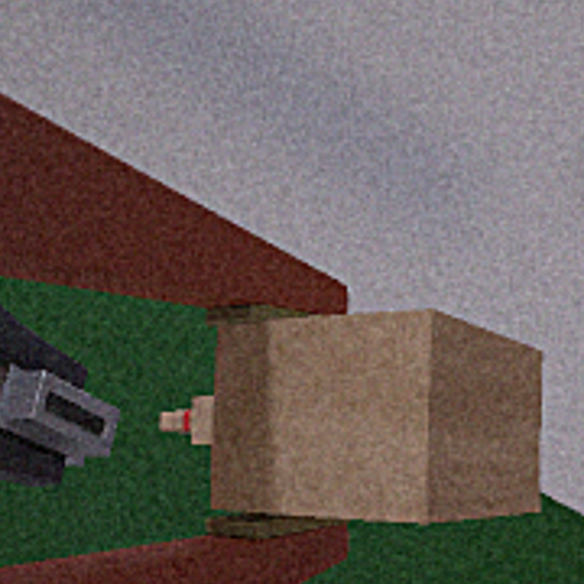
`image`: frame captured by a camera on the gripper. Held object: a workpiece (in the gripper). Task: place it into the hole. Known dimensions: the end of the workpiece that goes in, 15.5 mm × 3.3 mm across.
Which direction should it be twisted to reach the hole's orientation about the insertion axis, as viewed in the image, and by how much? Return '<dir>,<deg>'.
clockwise,17
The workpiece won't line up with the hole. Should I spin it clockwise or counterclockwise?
Spin it 17° clockwise.
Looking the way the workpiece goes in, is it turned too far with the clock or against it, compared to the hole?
Against it
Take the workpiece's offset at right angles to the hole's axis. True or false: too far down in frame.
True
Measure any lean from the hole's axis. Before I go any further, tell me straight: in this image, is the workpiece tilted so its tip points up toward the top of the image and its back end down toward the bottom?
Yes
